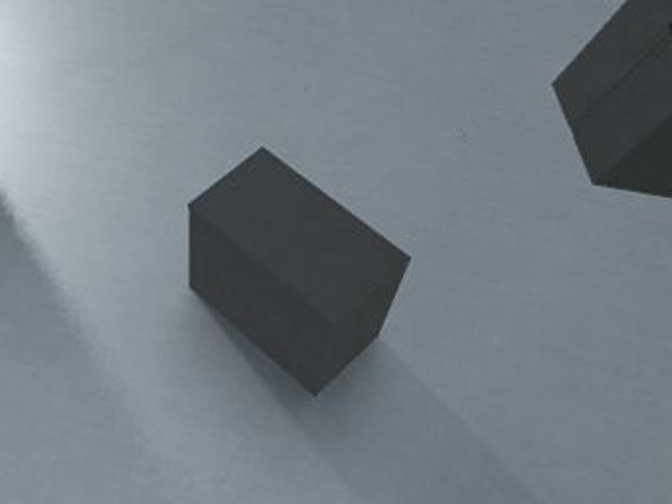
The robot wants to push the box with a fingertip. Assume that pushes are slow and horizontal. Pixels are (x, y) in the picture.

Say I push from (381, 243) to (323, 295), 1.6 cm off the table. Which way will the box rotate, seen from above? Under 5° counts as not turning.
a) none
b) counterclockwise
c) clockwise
c
